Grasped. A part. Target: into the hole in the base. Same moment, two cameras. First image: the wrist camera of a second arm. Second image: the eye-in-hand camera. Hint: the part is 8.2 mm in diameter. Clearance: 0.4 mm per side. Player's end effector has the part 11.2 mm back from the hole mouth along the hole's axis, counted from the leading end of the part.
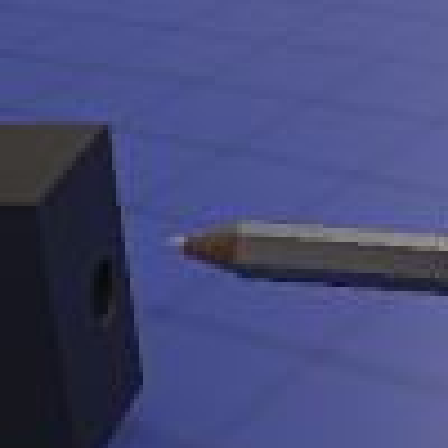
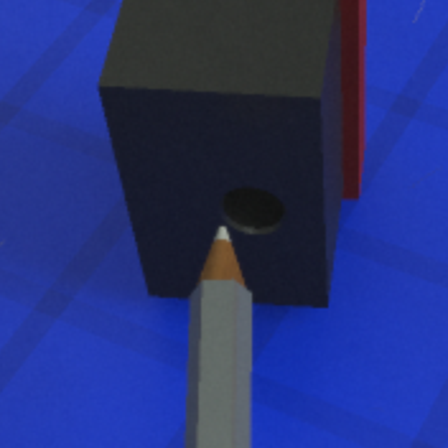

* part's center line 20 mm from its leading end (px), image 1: (305, 254)

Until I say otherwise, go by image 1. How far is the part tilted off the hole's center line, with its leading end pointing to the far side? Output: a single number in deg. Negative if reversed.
-8.8

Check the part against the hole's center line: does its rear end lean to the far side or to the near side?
far side
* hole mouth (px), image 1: (104, 291)
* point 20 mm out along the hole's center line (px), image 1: (233, 296)
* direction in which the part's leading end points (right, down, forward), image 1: [-0.99, -0.09, 0.15]
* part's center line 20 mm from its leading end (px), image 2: (219, 356)
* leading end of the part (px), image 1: (165, 244)
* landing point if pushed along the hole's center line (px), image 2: (234, 167)
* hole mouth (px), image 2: (252, 211)
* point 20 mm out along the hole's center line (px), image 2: (233, 320)

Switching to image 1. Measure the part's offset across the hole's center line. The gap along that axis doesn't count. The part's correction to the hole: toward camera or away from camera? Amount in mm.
Away from camera, 5.9 mm.

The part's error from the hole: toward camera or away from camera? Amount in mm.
Toward camera, 5.9 mm.

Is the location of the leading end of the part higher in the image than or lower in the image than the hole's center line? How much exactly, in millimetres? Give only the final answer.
7.1 mm higher

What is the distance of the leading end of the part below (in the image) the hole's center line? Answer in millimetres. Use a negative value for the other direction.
-7.1
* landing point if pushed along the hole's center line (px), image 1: (92, 242)
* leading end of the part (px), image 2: (222, 227)
